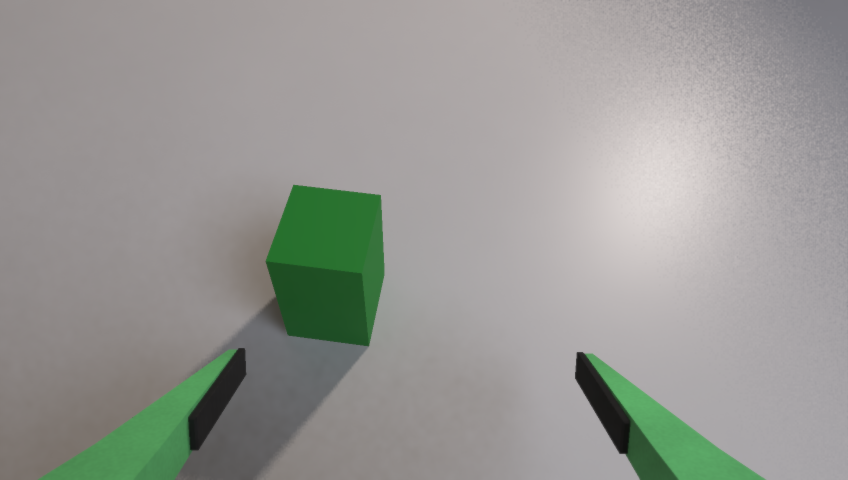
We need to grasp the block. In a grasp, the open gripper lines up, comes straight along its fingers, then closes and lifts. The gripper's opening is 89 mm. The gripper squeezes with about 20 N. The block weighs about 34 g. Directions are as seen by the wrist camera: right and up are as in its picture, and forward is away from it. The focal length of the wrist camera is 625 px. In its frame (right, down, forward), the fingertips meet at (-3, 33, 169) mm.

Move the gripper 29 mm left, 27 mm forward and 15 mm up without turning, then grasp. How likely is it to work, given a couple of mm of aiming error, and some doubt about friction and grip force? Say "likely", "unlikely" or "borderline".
borderline

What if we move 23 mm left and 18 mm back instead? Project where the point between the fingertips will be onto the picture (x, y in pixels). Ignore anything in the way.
(314, 377)

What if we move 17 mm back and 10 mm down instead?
(410, 418)
